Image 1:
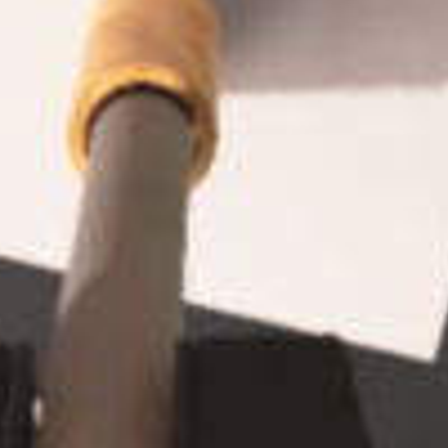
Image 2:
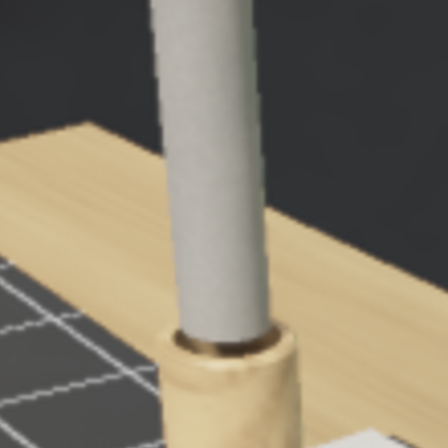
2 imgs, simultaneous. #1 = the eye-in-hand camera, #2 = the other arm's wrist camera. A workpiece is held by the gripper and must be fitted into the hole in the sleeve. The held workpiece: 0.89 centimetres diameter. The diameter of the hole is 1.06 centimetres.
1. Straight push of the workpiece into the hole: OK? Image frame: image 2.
Yes. It's lined up and straight, so push it straight in.
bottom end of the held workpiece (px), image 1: (142, 143)
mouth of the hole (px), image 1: (142, 139)
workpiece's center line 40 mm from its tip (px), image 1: (115, 363)
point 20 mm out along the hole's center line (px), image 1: (131, 233)
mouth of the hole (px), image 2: (227, 336)
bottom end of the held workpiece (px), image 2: (226, 323)
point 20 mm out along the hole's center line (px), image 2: (212, 127)
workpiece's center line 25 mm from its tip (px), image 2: (205, 57)
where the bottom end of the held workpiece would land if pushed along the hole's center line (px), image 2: (226, 335)
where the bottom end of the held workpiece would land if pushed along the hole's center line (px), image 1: (142, 137)
